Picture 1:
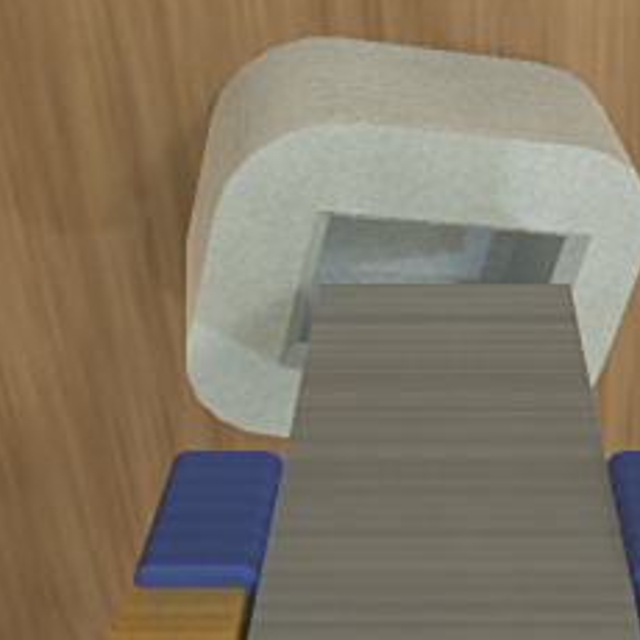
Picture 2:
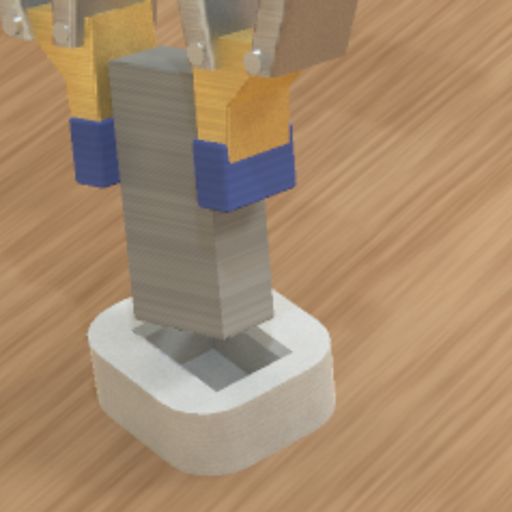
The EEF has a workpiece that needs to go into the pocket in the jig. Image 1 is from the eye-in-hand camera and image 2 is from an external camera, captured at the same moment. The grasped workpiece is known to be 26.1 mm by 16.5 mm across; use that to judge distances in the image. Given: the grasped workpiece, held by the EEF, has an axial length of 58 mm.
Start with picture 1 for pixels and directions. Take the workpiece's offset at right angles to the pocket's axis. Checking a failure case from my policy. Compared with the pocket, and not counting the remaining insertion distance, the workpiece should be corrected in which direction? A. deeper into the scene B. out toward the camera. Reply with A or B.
B
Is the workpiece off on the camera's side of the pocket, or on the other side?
the other side
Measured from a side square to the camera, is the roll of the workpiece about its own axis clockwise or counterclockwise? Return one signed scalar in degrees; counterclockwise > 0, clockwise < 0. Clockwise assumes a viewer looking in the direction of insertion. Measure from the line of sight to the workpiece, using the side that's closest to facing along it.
0.0
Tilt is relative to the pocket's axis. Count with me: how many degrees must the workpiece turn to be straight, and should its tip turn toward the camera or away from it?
15.6 degrees, toward the camera.
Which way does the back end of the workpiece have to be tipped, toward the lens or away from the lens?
Away from the lens
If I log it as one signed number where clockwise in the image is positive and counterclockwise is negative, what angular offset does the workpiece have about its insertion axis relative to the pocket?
-12.9°
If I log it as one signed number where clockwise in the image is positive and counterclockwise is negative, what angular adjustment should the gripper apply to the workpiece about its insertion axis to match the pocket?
12.9°
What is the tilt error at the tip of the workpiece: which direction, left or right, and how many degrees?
Right, 7.5°
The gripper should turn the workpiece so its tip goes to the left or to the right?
So the tip goes to the left.
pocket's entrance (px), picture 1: [435, 301]
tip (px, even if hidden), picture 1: [445, 351]
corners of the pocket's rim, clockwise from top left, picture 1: [331, 227], [570, 247], [528, 367], [298, 355]
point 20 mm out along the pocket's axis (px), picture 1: [471, 440]
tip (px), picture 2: [204, 319]
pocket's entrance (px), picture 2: [211, 341]
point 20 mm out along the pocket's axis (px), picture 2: [201, 267]
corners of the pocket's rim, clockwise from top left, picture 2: [142, 330], [206, 298], [280, 351], [216, 385]
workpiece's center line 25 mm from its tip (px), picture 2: [194, 210]
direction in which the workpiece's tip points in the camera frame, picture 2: [0.02, 0.91, 0.41]
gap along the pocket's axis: 6.6 mm
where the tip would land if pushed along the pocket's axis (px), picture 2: [207, 343]
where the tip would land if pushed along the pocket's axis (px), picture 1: [434, 309]
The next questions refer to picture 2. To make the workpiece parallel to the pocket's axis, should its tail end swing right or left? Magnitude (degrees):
2.0° left
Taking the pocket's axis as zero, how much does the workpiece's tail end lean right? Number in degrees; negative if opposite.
2.0
